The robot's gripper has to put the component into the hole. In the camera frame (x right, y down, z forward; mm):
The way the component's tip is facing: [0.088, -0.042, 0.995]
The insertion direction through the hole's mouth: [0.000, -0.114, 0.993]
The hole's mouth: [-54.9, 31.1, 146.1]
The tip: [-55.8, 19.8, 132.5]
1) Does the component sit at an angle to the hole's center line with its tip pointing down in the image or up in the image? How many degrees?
down, 4°
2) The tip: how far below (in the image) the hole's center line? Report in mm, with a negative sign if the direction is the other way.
-13
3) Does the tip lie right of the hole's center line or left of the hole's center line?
left
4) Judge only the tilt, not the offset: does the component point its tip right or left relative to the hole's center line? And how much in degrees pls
right, 5°
